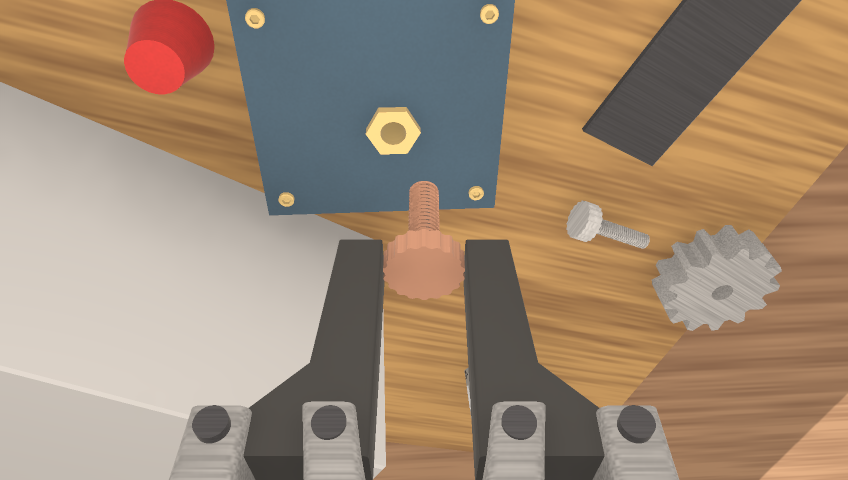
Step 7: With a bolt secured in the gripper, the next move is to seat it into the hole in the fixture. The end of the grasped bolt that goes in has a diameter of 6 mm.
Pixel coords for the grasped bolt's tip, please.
(424,191)
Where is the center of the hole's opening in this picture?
(393,133)
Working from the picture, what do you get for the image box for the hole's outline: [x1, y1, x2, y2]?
[380, 122, 406, 144]
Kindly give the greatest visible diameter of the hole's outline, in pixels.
26 px
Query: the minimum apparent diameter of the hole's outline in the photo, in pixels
23 px
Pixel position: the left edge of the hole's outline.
(380,134)
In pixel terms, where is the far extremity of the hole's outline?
(394,144)
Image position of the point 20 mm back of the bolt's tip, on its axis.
(424,267)
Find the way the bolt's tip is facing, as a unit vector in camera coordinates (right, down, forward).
[0.00, -0.73, 0.69]
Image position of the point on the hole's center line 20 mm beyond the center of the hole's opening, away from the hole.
(395,179)
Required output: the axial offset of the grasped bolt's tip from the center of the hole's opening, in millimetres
32 mm
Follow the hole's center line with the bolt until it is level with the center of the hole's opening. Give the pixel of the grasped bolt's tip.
(415,112)
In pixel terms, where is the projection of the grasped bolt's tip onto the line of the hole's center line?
(397,214)
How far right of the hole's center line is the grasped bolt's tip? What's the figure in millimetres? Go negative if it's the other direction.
+6
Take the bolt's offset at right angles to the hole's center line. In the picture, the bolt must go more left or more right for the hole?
More left
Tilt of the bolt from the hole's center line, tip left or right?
right
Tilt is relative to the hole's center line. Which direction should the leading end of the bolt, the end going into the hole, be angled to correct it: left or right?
left
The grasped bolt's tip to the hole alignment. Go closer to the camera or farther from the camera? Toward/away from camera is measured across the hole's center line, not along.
farther
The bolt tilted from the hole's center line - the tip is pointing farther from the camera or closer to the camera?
closer
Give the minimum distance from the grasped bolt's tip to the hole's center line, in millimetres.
8 mm
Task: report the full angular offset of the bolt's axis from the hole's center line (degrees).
8 degrees
